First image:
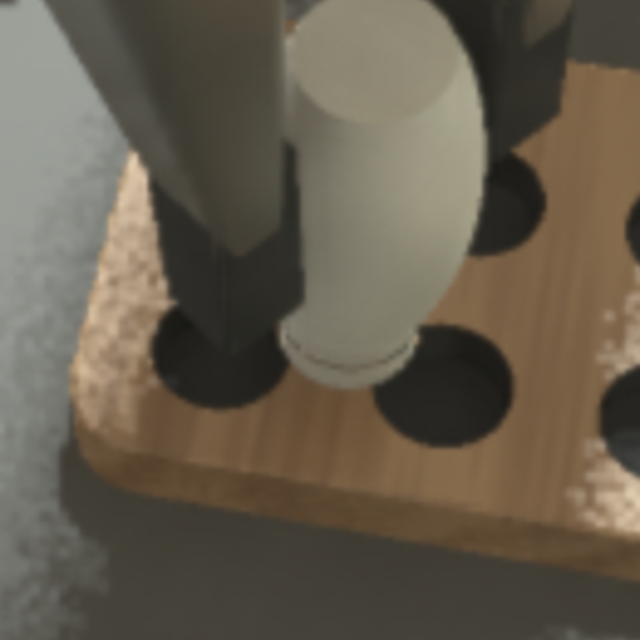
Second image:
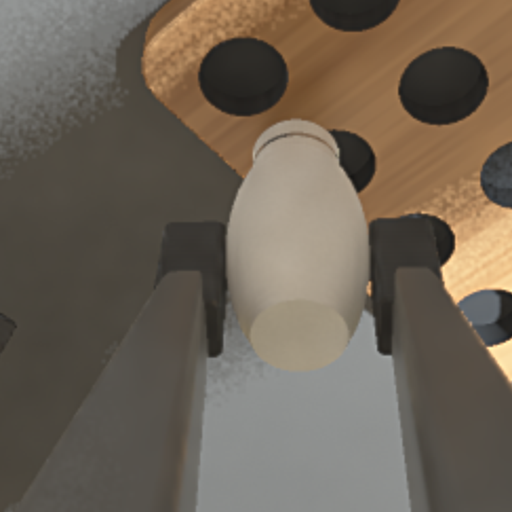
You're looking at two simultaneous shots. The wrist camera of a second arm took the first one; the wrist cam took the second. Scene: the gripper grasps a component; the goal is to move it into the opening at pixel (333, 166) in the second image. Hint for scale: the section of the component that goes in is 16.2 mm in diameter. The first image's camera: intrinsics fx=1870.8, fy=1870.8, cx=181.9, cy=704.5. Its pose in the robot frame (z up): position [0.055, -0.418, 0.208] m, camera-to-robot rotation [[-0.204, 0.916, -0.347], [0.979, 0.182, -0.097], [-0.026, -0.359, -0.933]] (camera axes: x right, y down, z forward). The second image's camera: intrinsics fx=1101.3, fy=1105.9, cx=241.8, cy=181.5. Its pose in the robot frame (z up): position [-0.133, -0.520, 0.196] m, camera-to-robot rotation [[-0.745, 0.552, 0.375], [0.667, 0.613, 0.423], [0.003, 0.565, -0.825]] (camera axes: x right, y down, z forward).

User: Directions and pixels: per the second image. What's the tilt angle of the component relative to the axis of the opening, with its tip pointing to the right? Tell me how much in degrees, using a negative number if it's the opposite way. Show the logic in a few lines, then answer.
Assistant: Tip at x=295, y=153
30 mm back along its center line: x=297, y=255
If it were straight, that would be at x=303, y=251
The difference has a component of 6.0 px to the left
At about 5.95 px/mm, that's 6.0 / 5.95 = 1.0 mm
Its back end leans asin(1.0 / 30) = 2° that way, so its tip points to the right
So: 2
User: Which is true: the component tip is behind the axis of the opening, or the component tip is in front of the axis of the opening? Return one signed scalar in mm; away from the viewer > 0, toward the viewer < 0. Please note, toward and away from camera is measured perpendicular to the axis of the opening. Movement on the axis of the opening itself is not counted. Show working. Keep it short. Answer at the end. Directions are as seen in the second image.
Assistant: The second image: tip at x=295, y=153, opening at x=333, y=166
The first image: tip at x=347, y=329, opening at x=443, y=385
Let g be the gap along the axis, d the offset away from the second image's camera, and s the offset to the right in the second image
s ≈ -7.1 mm
In the second image it looks -3.2 mm out along the axis: 0.56 g + 0.83 d + 0.02 s = -3.2
In the first image it looks 4.3 mm out along the axis: 0.52 g - 0.48 d + 0.71 s = 4.3
Solving: g = 9.0 mm, d = -9.7 mm
So: -9.7
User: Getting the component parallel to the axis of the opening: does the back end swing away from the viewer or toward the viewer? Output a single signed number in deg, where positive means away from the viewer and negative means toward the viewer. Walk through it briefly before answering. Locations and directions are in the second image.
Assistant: Tip at x=295, y=153
30 mm back along its center line: x=297, y=255
If it were straight, that would be at x=303, y=251
The difference has a component of 3.4 px away from the viewer
At about 4.7 px/mm, that's 3.4 / 4.7 = 0.7 mm
Its back end leans asin(0.7 / 30) = 1° that way, so its tip points toward the viewer
So: -1
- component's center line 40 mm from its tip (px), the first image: x=368, y=117
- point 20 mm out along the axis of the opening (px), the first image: x=462, y=291
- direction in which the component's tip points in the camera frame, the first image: [0.03, 0.32, 0.95]
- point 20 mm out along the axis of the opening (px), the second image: x=341, y=225
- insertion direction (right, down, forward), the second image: [0.00, -0.57, 0.82]
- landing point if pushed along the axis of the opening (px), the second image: x=293, y=128
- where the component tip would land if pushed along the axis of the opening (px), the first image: x=343, y=370
